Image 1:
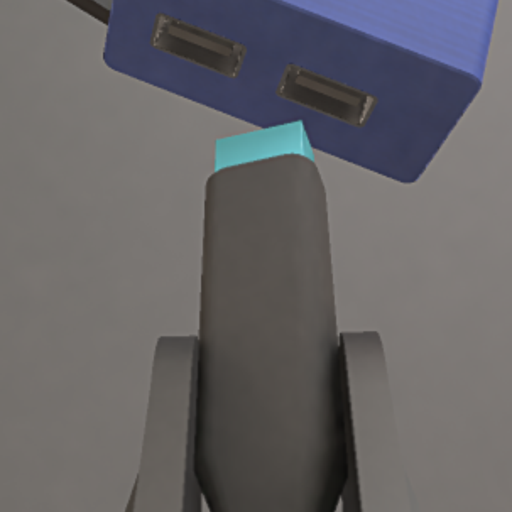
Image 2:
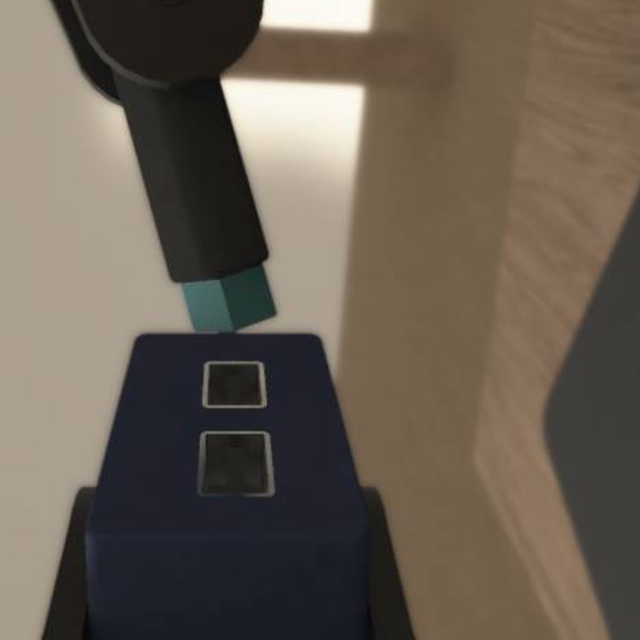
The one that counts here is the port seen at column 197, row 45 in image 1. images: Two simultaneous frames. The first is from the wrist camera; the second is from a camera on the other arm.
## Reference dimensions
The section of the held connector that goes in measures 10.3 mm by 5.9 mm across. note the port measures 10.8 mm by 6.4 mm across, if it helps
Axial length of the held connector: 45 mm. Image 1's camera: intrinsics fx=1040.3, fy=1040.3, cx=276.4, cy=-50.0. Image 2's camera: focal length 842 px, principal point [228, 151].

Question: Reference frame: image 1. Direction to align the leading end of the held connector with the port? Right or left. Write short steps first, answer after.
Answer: Tip at [265, 146], port at [197, 45]
Gap along the axis ≈ 9.9 mm
Pushed straight in, it lands at [288, 81]
Its miss has a component of 97.9 px right
Scale that way ≈ 8.12 px/mm
Offset = 97.9 / 8.12 = 12.1 mm
=> Left
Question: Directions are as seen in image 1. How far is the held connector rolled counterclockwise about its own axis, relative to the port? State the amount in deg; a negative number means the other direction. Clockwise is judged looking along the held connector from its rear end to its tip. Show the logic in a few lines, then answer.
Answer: Across its tip, its midline runs from [223, 156] to [307, 137]
Matched to the port, that would run from [222, 139] to [307, 154]
So it's rolled about 31° counterclockwise
=> 31
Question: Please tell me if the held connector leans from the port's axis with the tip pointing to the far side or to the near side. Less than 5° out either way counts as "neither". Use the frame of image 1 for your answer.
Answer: Far side
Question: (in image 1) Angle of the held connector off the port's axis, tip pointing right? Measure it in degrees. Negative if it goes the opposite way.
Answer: -14
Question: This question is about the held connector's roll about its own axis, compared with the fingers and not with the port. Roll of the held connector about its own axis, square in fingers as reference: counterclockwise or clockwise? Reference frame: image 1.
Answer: Counterclockwise
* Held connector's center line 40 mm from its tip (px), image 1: [271, 484]
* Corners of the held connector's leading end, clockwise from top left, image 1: [215, 138], [301, 119], [314, 154], [230, 173]
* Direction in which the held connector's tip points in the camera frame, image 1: [-0.02, -0.56, 0.83]
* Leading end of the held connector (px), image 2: [234, 324]
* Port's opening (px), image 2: [235, 462]
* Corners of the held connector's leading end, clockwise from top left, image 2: [192, 332], [235, 316], [279, 316], [234, 333]
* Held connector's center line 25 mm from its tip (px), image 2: [176, 114]
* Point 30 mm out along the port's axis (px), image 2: [235, 177]
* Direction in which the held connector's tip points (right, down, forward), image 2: [0.27, 0.96, -0.05]
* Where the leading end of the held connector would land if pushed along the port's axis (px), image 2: [234, 403]
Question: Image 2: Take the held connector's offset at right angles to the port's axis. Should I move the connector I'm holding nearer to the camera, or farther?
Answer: I should move it nearer.
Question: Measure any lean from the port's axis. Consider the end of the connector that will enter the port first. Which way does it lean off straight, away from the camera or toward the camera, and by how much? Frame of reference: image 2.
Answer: Toward the camera, 15°
